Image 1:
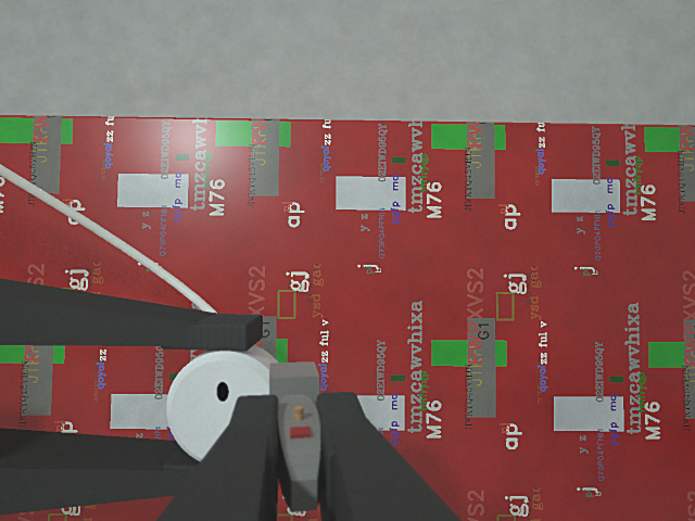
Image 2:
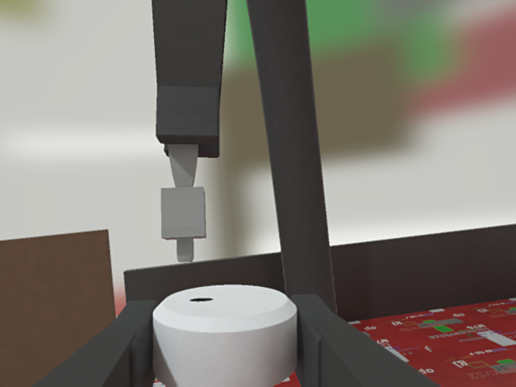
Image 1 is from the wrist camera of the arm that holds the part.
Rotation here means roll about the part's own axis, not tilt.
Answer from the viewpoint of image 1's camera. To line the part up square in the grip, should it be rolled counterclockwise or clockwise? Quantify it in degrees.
counterclockwise, 0.1°
